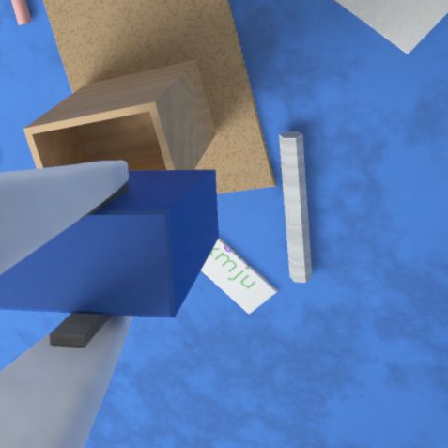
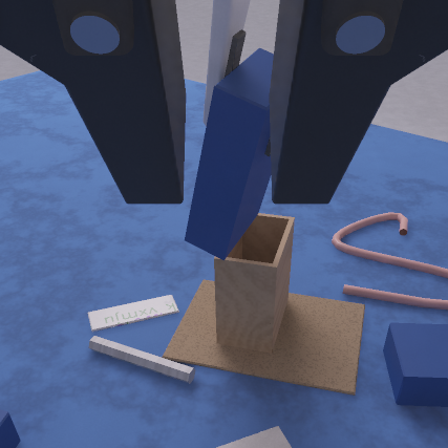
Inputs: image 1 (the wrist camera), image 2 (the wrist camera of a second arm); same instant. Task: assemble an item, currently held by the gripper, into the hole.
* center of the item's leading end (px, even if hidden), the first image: [153, 203]
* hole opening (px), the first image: [99, 159]
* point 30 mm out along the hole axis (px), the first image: [62, 197]
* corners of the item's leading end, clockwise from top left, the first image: [93, 173], [213, 171], [216, 234], [96, 233]
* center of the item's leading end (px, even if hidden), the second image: [222, 227]
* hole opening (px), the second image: [256, 236]
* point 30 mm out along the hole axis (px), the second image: [258, 181]
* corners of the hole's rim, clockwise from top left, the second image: [242, 213], [289, 219], [272, 263], [220, 256]
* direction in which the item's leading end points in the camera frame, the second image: [-0.20, 0.60, 0.77]
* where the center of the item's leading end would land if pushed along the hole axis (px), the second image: [223, 255]
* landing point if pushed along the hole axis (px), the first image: [166, 183]
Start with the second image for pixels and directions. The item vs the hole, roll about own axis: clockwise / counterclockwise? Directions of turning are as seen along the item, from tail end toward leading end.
clockwise
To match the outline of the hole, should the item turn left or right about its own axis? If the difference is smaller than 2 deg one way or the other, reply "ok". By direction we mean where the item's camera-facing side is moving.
right
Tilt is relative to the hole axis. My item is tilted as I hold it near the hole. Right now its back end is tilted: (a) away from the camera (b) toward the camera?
b
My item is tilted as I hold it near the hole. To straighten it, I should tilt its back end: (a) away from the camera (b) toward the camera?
a
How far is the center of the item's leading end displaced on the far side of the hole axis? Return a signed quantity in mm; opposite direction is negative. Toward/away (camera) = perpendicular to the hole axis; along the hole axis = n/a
-17.0
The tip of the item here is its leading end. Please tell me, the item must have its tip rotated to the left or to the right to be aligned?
To the right.
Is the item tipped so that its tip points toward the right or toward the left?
Its tip points toward the left.
